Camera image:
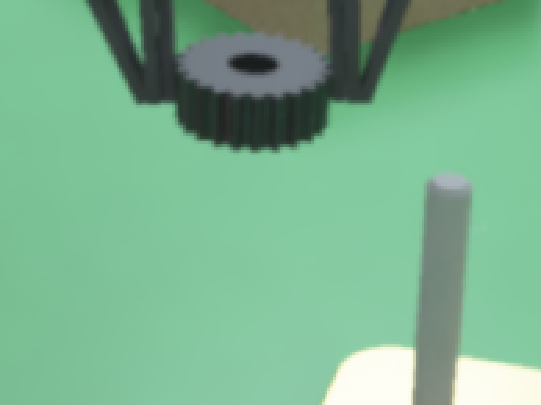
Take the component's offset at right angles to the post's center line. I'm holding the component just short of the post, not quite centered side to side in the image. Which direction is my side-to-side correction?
Rightward.
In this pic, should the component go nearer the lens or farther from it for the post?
Nearer
